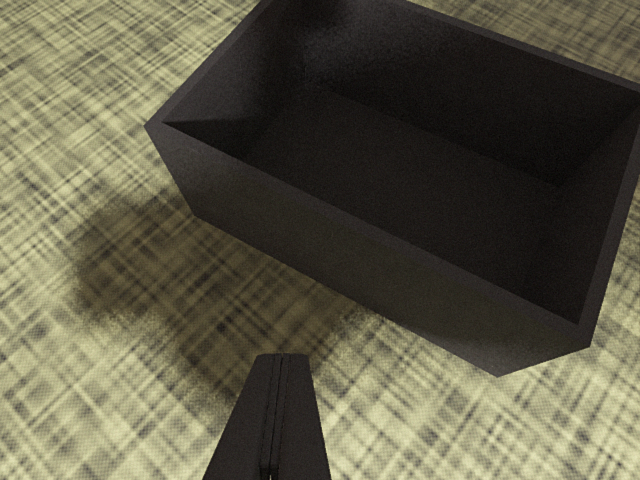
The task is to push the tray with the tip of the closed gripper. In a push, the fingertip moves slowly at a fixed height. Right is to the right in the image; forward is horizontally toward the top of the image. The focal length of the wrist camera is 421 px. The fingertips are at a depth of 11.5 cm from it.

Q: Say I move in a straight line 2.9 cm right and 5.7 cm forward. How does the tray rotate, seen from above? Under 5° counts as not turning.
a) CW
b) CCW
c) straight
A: c

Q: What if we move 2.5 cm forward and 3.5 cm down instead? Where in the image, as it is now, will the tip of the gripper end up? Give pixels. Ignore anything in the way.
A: (292, 306)

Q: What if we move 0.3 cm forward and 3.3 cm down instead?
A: (290, 367)

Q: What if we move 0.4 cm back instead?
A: (282, 375)
